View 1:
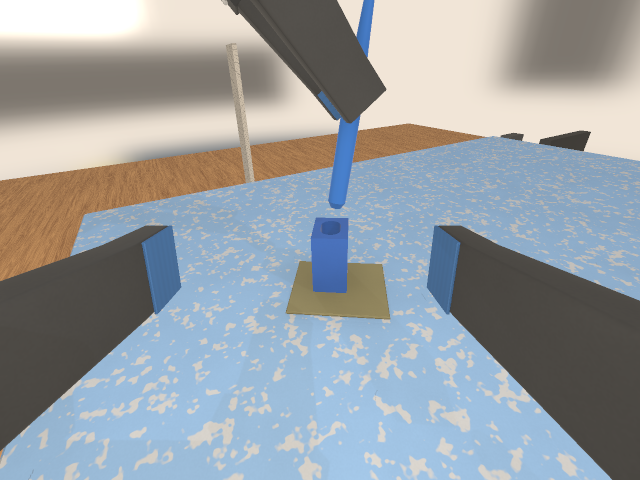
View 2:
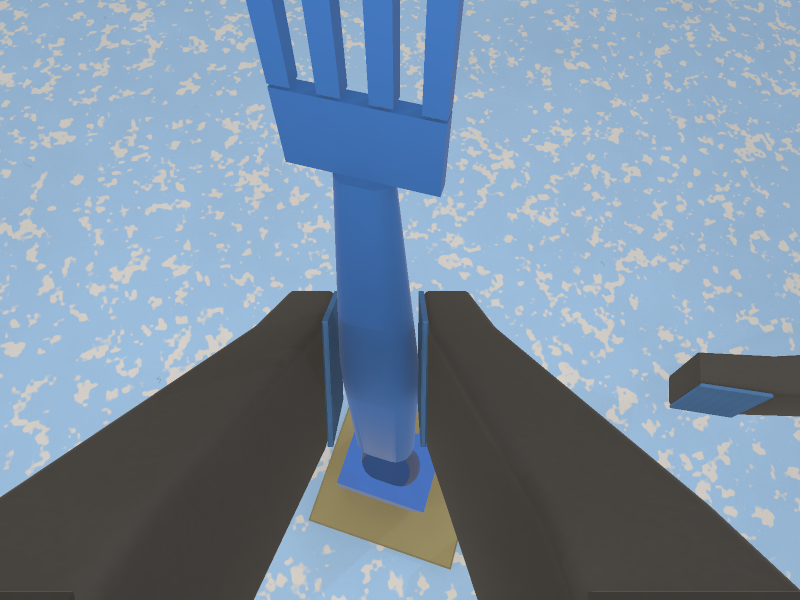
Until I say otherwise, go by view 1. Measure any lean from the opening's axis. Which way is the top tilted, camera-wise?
Away from the camera.
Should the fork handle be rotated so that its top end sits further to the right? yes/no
no
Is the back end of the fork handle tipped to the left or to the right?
right
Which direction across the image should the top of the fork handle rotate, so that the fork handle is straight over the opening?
Left
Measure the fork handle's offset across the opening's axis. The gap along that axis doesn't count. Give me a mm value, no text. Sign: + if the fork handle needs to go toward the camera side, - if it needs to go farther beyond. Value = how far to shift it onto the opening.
3.2
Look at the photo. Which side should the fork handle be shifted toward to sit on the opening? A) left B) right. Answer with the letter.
A
